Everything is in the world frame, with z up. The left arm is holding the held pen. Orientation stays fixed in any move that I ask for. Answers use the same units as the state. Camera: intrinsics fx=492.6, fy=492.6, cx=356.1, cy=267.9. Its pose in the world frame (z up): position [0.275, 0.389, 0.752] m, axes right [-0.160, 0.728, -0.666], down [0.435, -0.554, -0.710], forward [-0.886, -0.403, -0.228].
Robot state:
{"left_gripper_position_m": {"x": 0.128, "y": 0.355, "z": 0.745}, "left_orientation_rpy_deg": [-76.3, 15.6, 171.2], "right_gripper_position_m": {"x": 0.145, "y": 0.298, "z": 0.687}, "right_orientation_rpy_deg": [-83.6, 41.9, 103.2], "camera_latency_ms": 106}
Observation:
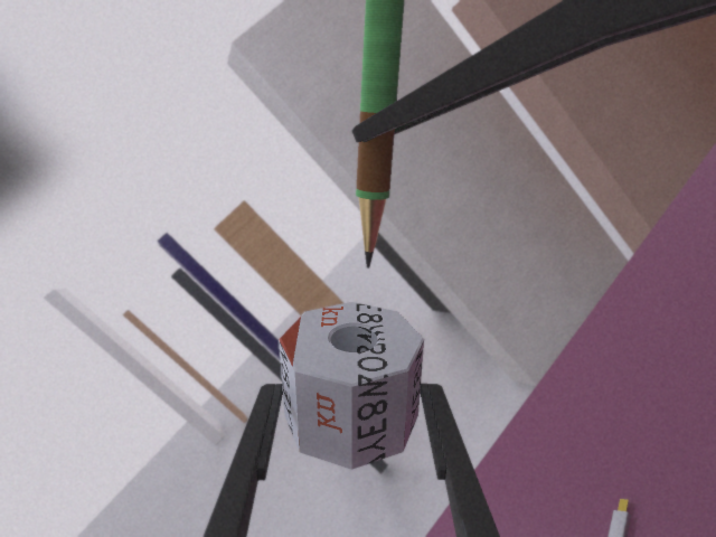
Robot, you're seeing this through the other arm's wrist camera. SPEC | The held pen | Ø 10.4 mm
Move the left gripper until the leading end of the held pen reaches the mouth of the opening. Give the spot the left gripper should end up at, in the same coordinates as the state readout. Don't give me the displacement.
{"x": 0.139, "y": 0.340, "z": 0.733}
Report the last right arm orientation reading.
[-83.6, 41.9, 103.2]
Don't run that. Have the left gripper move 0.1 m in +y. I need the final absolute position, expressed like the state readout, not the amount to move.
{"x": 0.128, "y": 0.455, "z": 0.745}
